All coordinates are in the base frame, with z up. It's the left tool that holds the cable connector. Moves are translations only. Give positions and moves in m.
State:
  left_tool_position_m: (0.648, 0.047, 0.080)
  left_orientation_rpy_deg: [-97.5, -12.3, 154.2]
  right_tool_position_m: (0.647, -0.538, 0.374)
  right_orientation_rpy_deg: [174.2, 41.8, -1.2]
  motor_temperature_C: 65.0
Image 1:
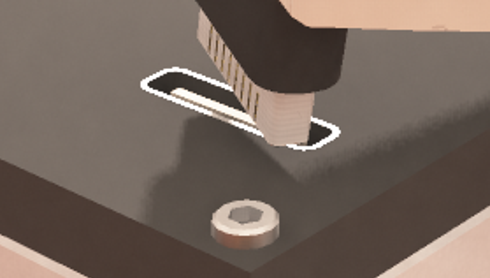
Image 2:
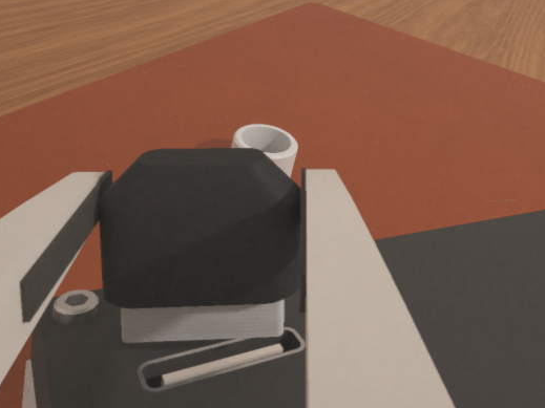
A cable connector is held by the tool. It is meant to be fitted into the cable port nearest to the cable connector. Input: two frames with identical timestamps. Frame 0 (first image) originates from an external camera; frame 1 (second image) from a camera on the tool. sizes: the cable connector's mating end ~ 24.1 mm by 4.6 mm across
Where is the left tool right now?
(0.648, 0.047, 0.080)
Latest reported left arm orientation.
[-97.5, -12.3, 154.2]
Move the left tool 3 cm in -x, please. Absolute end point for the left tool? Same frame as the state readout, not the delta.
(0.618, 0.047, 0.080)
